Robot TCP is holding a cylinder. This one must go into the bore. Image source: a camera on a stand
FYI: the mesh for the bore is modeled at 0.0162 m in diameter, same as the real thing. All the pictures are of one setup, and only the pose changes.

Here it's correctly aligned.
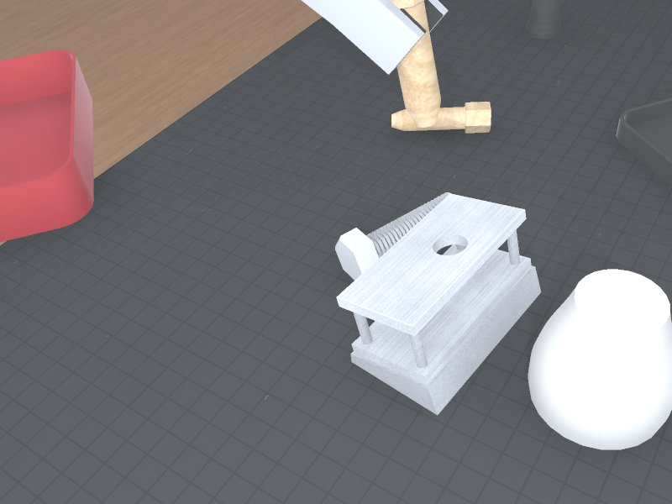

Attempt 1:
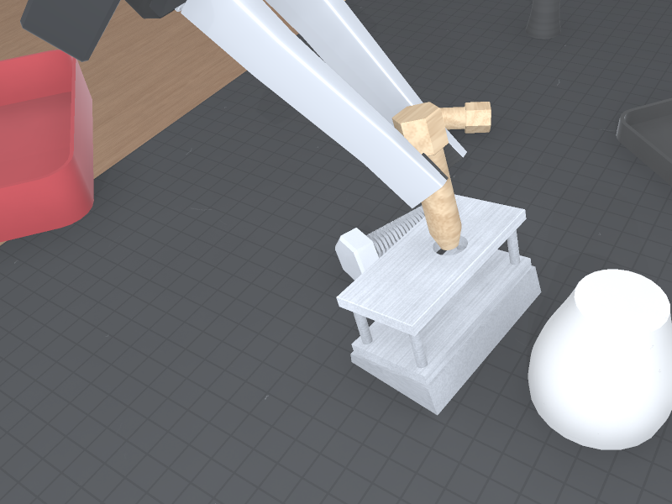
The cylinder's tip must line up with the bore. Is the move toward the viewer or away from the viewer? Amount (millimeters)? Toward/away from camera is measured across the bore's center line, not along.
away, 4 mm
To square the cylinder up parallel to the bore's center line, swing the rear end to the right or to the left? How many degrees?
right, 3°

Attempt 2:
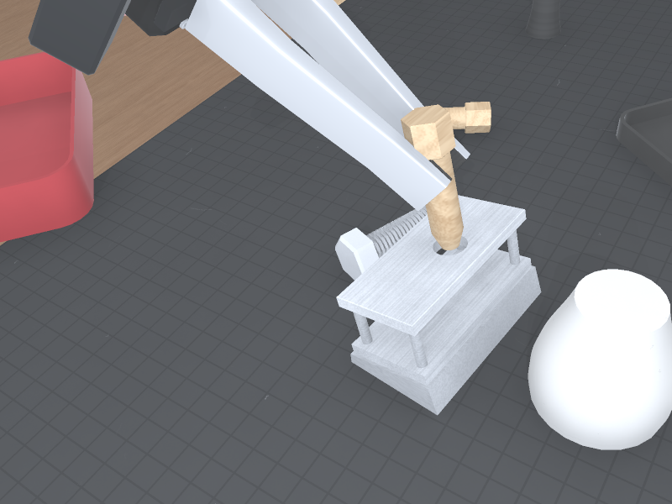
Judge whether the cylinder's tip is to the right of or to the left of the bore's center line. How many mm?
0 mm
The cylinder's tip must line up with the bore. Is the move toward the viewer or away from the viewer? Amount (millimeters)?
away, 1 mm
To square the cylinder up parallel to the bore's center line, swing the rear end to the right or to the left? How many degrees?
0°

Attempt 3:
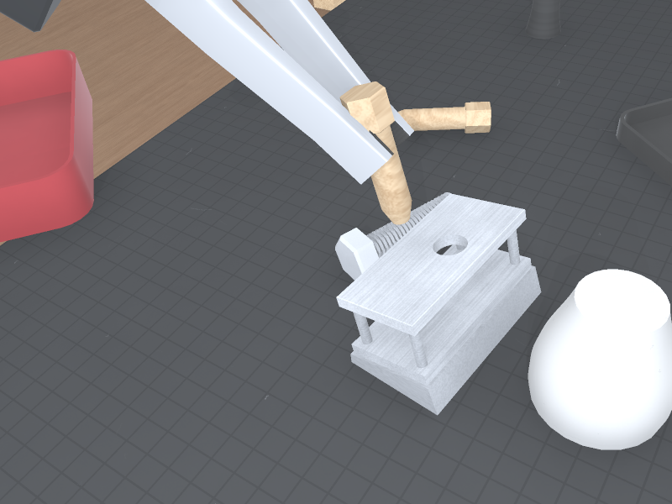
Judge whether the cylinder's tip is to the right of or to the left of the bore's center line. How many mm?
left, 20 mm
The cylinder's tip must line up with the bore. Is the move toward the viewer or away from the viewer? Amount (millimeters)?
toward, 13 mm
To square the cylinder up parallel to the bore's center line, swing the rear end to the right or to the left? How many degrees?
right, 3°

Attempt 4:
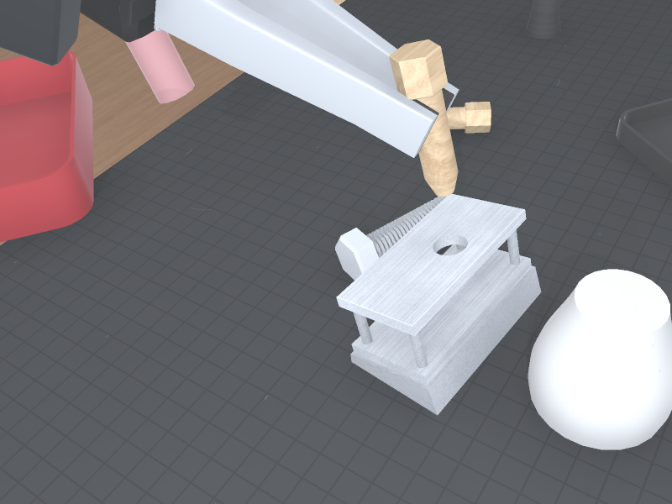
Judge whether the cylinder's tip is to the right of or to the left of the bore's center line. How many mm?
right, 2 mm
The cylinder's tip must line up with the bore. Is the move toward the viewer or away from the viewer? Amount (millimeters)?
toward, 2 mm
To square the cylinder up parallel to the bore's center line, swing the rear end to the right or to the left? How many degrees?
right, 1°

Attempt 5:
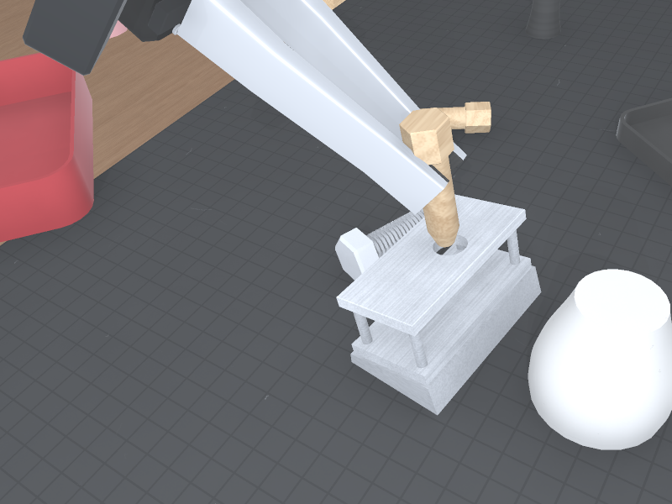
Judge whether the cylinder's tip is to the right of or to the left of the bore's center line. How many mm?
left, 2 mm
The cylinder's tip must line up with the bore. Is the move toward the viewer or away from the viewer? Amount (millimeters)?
toward, 3 mm
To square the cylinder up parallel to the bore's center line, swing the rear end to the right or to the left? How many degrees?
left, 1°

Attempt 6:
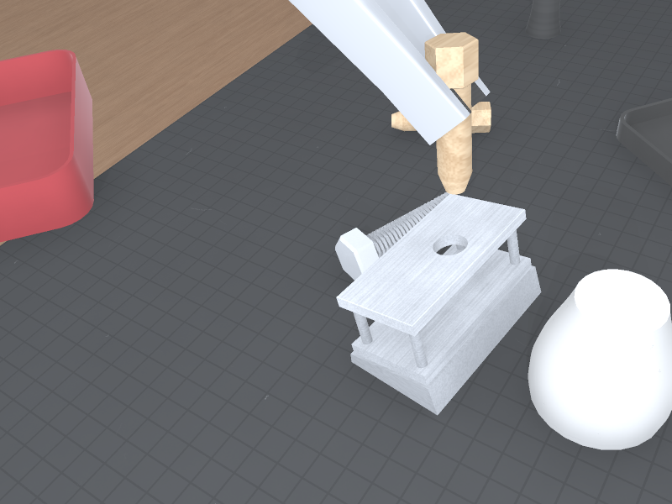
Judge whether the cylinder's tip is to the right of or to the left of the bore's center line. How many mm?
right, 7 mm
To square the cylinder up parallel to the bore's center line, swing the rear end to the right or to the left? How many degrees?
left, 7°

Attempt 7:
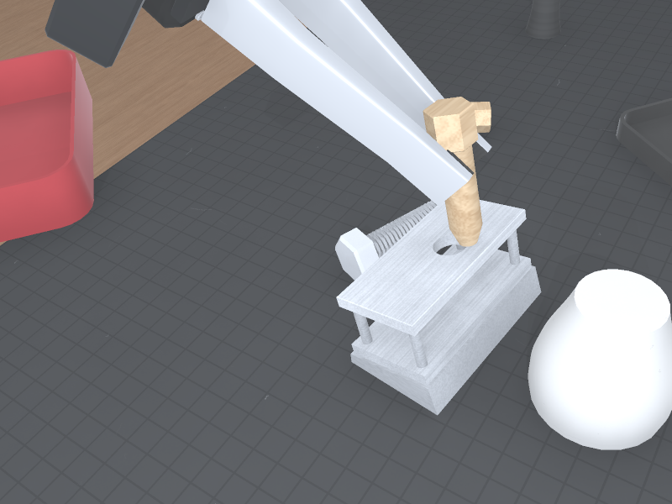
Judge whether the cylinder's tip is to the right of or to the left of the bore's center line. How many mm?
right, 8 mm
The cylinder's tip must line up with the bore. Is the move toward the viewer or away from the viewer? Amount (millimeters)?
away, 4 mm
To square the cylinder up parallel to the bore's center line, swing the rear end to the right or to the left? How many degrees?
left, 1°
